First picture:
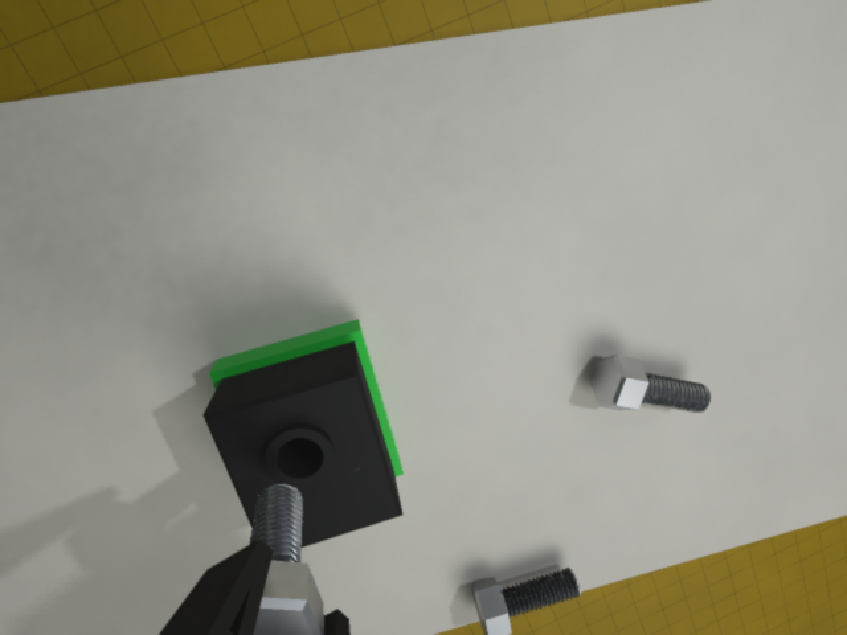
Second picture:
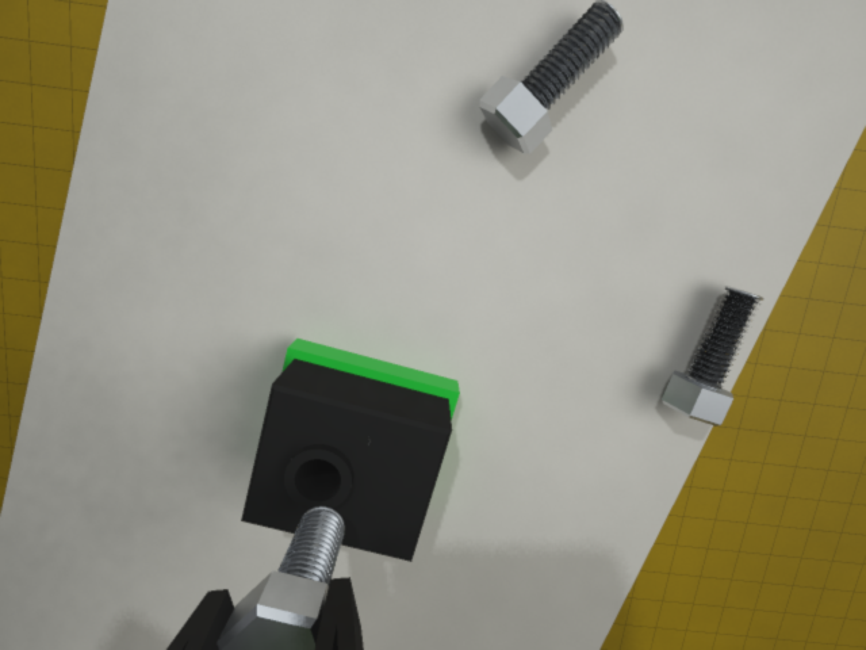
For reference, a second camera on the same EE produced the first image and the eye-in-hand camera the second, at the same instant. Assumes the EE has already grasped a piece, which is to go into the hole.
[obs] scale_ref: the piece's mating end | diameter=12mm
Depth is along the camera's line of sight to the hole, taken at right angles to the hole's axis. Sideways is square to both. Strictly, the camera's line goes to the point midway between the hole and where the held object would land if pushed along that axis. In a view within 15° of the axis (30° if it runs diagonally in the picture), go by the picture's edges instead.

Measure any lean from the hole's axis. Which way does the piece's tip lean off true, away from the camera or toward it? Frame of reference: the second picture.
Away
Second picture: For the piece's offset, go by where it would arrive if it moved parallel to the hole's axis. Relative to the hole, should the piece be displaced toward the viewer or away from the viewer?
Toward the viewer
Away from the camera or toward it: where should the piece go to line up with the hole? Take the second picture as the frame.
Toward it
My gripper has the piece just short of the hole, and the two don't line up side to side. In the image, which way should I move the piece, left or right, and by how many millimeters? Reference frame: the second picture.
Left, 5.3 mm
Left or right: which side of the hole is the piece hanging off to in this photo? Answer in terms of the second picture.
right
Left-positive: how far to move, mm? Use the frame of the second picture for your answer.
5.3 mm
